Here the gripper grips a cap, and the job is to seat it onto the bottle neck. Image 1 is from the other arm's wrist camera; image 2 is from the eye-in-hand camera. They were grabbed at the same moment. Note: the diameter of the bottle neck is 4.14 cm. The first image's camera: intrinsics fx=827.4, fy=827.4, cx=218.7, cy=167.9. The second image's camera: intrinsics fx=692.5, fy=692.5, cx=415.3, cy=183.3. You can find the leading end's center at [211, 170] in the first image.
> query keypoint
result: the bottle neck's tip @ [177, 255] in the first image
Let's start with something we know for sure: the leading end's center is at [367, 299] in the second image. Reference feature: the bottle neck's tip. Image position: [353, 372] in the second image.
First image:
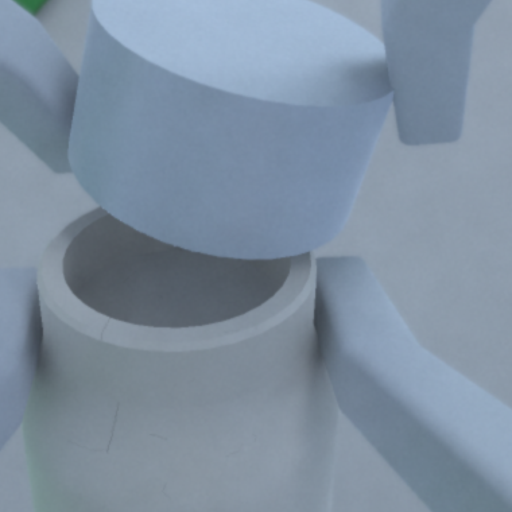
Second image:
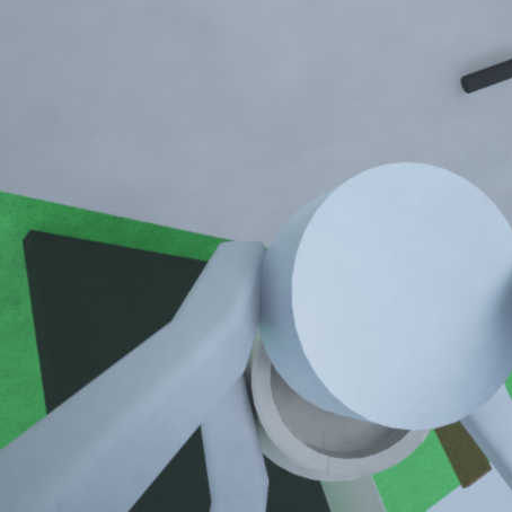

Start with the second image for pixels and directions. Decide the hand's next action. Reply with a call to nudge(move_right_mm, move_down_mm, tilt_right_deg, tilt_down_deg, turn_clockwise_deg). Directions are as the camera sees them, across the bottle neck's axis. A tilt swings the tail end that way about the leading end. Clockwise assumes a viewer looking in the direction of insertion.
nudge(-1.6, 14.7, -13, 0, 0)
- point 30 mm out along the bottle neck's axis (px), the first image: [172, 65]
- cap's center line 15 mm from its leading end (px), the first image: [233, 87]
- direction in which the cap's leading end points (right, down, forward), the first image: [-0.23, 0.84, 0.50]
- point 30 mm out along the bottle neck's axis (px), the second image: [376, 379]
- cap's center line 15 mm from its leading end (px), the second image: [397, 294]
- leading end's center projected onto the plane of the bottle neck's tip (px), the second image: [362, 301]
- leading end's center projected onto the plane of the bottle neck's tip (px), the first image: [211, 208]
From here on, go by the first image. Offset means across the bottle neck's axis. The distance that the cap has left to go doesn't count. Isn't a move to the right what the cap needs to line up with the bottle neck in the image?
No
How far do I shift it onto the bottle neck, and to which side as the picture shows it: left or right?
5.5 mm to the left
